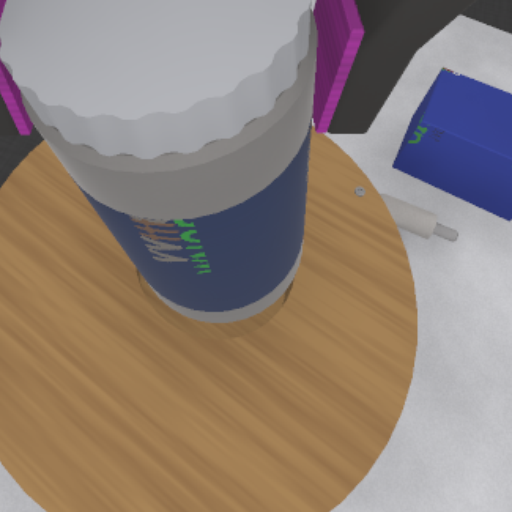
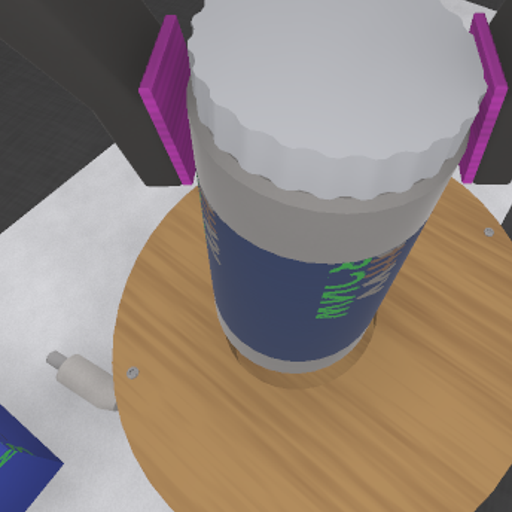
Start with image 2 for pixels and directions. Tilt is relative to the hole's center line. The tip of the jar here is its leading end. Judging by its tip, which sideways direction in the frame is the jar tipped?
Left
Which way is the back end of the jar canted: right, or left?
It's canted right.
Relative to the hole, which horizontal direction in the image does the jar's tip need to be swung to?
Right
